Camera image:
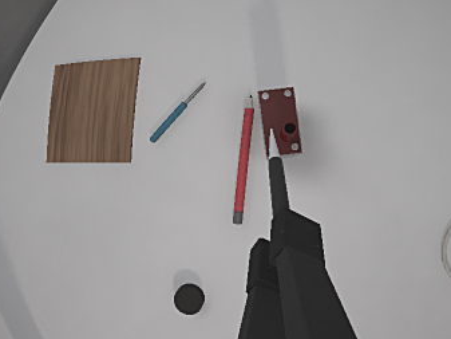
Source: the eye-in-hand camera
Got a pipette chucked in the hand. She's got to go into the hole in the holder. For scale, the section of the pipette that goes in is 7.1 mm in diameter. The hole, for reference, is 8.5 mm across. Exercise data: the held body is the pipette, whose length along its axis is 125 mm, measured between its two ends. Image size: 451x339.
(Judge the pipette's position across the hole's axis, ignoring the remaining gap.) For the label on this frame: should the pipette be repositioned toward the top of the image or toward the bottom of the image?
Top
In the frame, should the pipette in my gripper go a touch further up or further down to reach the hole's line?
up
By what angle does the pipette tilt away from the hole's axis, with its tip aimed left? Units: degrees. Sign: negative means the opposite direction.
3
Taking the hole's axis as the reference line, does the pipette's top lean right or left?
right
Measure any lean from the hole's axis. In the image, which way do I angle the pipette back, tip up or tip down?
Tip down
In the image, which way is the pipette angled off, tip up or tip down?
Tip up
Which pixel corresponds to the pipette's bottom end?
[271, 129]
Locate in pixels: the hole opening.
[290, 128]
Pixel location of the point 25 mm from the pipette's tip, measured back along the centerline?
[273, 146]
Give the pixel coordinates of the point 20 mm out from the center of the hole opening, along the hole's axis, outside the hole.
[291, 124]
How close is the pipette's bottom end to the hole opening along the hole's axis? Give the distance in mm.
Hard to tell from nearly end-on: roughly 3 to 30 mm. A side view would help.
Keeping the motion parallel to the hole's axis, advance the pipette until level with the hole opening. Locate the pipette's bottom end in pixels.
[271, 132]
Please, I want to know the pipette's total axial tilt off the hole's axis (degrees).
31°
